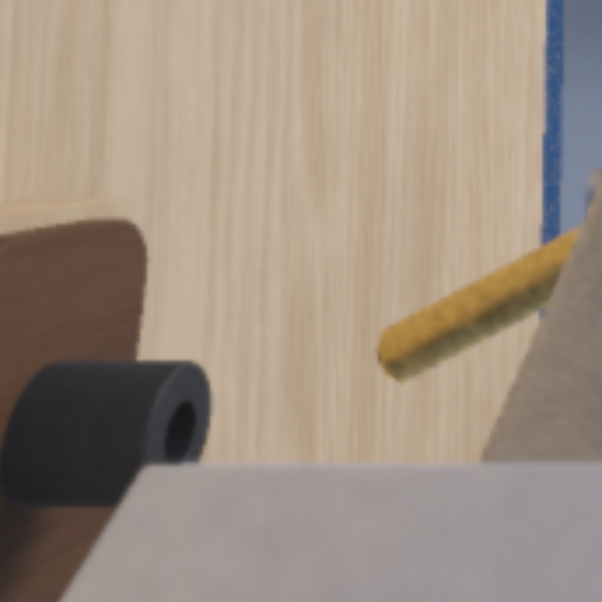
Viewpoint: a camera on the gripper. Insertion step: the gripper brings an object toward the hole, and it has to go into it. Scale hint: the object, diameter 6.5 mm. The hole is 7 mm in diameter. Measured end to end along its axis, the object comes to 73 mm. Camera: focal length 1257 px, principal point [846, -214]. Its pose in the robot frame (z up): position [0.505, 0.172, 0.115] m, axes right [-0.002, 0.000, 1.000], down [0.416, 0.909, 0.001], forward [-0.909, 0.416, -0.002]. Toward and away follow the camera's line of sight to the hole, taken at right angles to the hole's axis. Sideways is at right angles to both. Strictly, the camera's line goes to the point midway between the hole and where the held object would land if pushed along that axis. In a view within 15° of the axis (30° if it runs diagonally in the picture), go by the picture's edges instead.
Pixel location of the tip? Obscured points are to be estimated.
[387, 359]
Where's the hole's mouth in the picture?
[180, 432]
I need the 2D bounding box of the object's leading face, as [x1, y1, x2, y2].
[376, 340, 398, 378]
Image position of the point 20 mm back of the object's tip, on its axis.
[542, 277]
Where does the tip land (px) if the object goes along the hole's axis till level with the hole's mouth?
[161, 358]
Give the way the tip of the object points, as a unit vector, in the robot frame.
[0.23, 0.40, -0.89]
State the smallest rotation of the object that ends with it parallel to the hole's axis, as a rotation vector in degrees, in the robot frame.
[-24, 14, 0]
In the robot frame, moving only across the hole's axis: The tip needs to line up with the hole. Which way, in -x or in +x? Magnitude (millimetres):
+x, 0.7 mm
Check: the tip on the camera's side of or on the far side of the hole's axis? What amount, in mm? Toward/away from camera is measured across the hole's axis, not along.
camera's side, 8.4 mm
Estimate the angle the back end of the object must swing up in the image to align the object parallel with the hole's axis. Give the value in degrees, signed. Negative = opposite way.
-25.5
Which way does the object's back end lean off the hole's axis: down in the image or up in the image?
up
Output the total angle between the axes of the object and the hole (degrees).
27.4 degrees
